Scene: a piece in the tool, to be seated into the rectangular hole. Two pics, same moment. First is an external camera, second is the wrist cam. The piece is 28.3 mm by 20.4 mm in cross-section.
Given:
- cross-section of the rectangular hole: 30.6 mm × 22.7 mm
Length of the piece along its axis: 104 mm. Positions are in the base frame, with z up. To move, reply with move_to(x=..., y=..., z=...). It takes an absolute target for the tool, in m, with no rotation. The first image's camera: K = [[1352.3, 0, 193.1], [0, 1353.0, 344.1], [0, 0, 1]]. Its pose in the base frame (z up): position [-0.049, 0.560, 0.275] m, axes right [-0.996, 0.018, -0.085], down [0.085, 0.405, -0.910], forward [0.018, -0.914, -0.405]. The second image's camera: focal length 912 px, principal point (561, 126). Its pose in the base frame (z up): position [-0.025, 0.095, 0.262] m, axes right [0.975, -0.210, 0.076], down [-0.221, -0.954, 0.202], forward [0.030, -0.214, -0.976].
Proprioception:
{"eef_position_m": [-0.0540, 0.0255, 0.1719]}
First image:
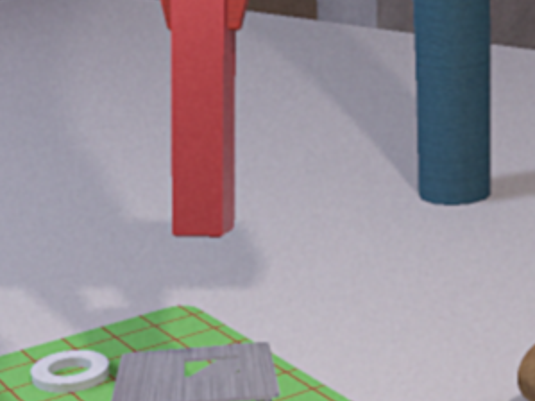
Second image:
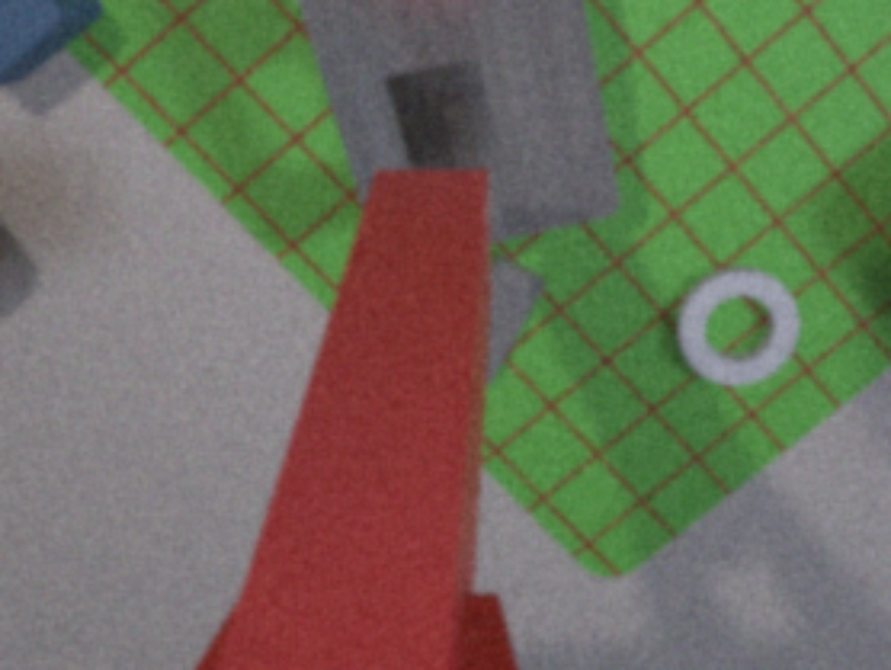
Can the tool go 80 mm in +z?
move_to(x=-0.0540, y=0.0255, z=0.2519)
